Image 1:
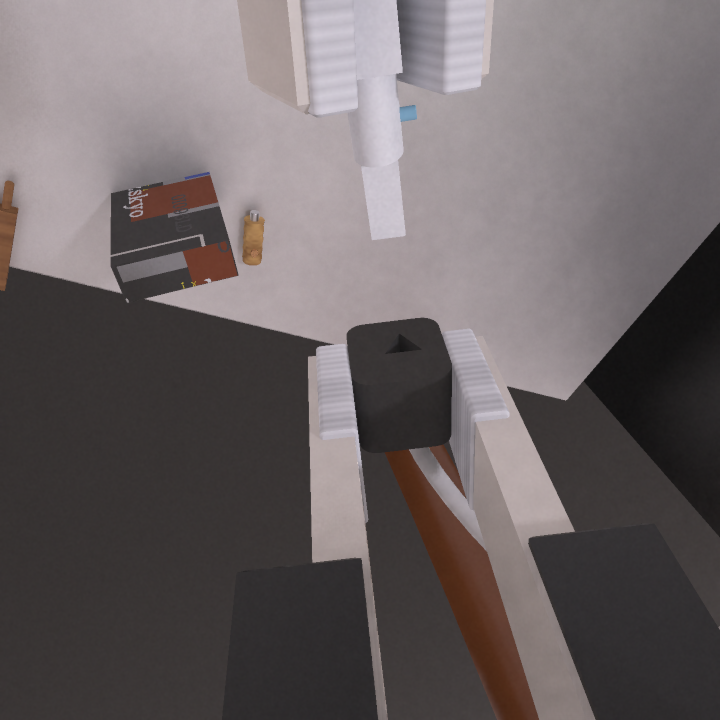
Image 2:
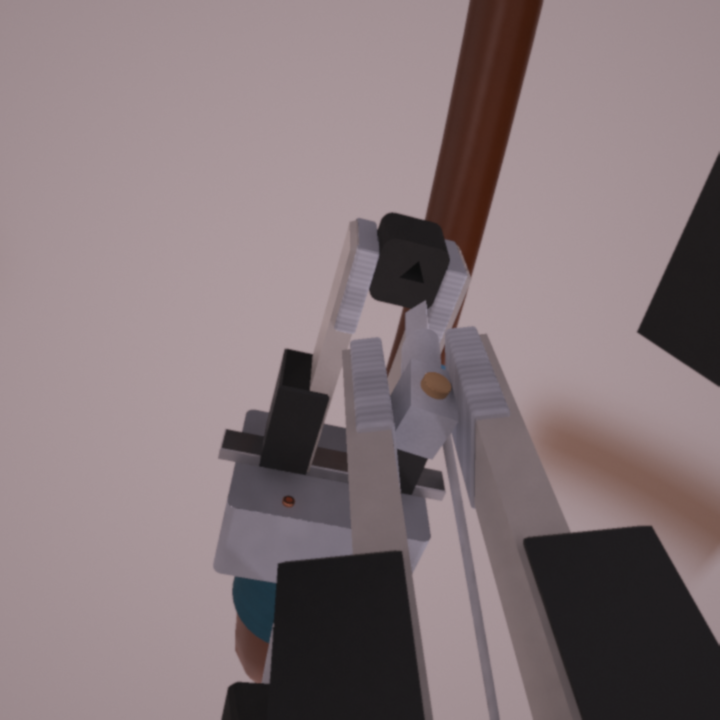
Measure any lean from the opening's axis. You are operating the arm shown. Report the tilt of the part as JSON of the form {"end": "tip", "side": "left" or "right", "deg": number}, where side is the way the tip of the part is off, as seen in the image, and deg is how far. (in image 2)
{"end": "tip", "side": "right", "deg": 5}

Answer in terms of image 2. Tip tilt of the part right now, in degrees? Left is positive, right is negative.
-5°

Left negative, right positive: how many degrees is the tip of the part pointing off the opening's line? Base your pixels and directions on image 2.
5°

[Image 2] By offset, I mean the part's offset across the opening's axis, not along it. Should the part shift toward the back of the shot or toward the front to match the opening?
Toward the back

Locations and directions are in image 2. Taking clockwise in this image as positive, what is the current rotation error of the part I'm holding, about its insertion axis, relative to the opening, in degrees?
+5°

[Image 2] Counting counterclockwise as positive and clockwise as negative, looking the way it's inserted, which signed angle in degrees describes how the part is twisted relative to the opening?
-5°

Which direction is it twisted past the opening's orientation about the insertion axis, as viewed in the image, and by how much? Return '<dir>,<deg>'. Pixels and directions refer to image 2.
clockwise,5
